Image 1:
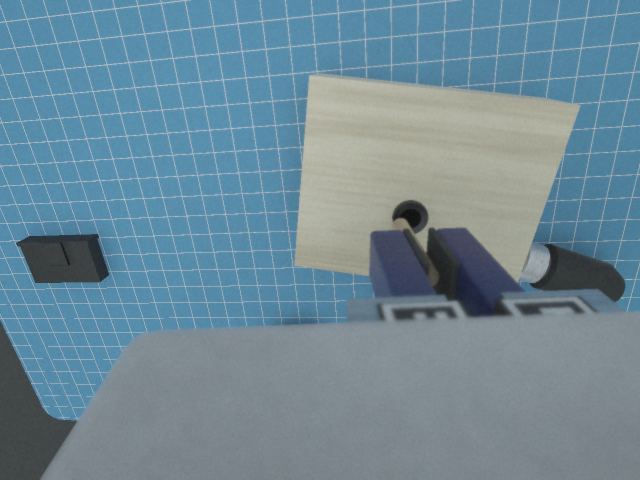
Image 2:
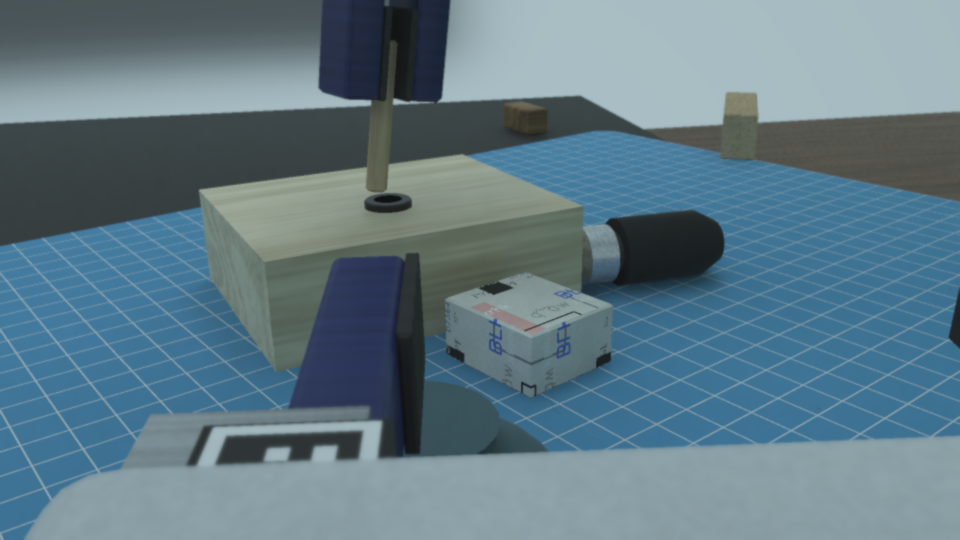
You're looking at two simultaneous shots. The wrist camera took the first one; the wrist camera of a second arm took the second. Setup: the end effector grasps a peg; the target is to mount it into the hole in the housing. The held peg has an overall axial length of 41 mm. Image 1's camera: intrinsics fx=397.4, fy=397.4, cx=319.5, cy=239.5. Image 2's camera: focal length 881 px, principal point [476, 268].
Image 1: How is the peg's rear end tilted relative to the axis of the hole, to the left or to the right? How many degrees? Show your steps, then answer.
Leading end at [399, 224]
30 mm back along its center line: [419, 261]
If it were straight, that would be at [406, 260]
The difference has a component of 12.6 px to the right
At about 3.28 px/mm, that's 12.6 / 3.28 = 3.8 mm
Its rear end leans asin(3.8 / 30) = 7° that way, so its leading end points to the left
Answer: Right, 7°

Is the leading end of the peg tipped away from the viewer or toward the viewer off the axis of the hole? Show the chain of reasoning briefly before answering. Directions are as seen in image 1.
Leading end at [399, 224]
30 mm back along its center line: [419, 261]
If it were straight, that would be at [406, 260]
The difference has a component of 3.5 px away from the viewer
At about 2.85 px/mm, that's 3.5 / 2.85 = 1.2 mm
Its rear end leans asin(1.2 / 30) = 2° that way, so its leading end points toward the viewer
Answer: Toward
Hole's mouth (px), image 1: [410, 218]
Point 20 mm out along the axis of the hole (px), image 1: [416, 239]
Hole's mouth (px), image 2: [387, 199]
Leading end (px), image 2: [376, 190]
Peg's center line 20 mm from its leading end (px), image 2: [381, 119]
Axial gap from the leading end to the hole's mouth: 3.4 mm
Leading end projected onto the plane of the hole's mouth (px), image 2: [376, 202]
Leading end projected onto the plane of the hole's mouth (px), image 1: [398, 221]

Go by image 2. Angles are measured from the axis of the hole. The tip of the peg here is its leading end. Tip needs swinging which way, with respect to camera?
Away from the camera.

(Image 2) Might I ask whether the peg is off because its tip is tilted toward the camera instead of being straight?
Yes

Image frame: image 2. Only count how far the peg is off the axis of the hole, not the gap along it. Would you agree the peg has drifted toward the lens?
Yes

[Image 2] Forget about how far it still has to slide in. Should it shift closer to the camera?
No
